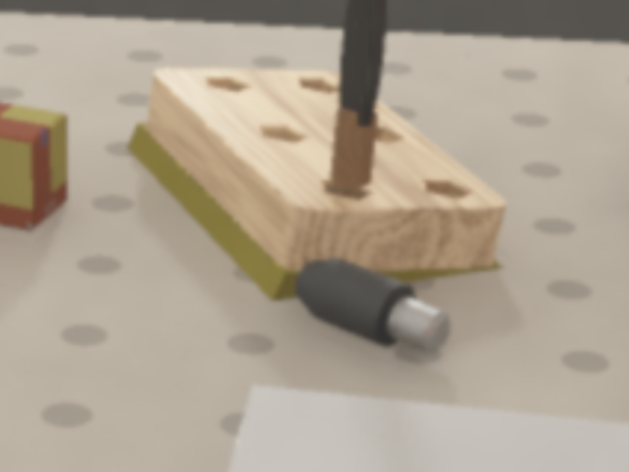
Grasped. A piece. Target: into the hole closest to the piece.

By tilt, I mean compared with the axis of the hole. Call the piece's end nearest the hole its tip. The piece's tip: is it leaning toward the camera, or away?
toward
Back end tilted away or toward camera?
away
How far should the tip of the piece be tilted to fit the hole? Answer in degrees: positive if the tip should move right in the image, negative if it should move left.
-5°
